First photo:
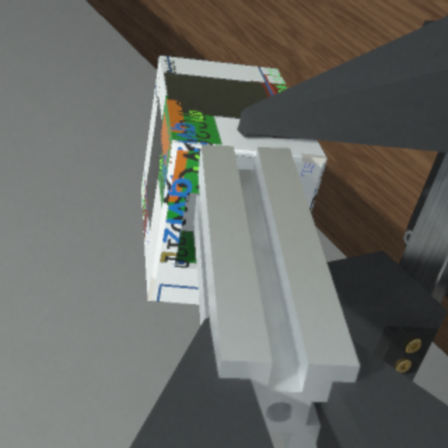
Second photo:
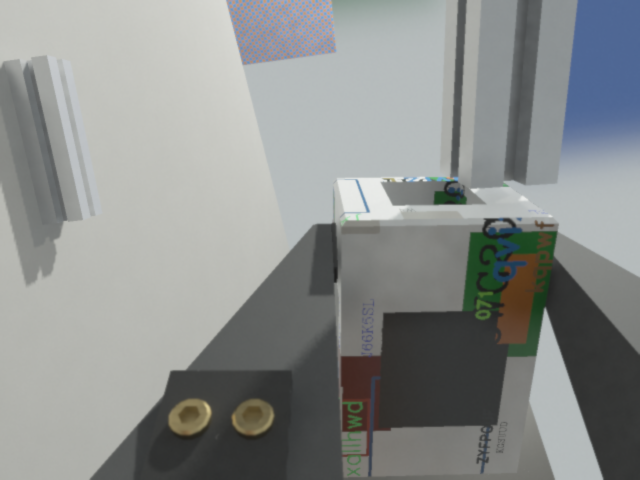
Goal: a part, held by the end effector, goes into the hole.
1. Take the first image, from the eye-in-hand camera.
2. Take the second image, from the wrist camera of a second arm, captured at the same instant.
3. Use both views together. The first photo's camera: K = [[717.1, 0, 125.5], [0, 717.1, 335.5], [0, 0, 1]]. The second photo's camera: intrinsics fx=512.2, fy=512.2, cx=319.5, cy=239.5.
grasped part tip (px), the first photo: [240, 186]
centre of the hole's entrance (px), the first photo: [222, 235]
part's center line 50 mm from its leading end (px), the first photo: [263, 316]
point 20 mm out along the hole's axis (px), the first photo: [232, 278]
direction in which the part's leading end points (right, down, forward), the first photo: [0.04, -0.63, 0.78]
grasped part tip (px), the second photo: [494, 177]
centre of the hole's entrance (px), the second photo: [429, 192]
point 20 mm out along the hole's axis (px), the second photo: [435, 107]
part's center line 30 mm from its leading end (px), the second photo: [504, 43]
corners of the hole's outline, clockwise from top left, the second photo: [379, 181], [460, 180], [487, 204], [392, 205]
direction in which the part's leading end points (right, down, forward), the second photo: [0.04, 0.95, 0.32]
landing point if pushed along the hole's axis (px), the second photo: [492, 192]
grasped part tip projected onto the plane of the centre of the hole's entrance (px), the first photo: [238, 179]
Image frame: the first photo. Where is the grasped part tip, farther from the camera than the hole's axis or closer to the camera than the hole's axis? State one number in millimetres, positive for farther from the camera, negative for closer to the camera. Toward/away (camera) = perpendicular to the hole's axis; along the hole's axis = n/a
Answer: -13.5
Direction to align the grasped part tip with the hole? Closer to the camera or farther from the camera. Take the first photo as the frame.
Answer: farther
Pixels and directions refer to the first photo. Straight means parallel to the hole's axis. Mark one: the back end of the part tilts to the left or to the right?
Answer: left
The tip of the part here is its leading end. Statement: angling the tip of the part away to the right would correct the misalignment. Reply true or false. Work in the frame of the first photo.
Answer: false
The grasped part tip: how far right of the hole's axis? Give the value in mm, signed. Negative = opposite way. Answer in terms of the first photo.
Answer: +7.1
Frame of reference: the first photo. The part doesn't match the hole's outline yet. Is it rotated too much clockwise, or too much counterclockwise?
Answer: It's rotated too much counterclockwise.
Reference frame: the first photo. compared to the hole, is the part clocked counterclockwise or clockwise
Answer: counterclockwise
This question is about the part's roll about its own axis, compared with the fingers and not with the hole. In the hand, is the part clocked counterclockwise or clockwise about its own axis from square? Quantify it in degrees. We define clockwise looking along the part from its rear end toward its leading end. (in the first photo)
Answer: 0°
